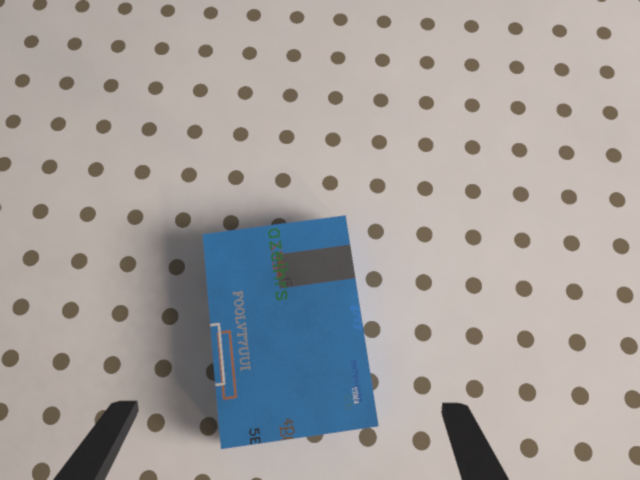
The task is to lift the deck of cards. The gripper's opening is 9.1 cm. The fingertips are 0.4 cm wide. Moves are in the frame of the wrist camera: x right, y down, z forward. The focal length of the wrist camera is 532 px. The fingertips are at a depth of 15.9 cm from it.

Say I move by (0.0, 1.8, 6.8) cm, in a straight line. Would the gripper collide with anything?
Yes.

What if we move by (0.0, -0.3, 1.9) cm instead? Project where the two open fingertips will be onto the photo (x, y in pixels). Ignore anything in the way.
(157, 379) and (428, 381)

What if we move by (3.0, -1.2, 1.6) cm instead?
(244, 353) and (520, 354)
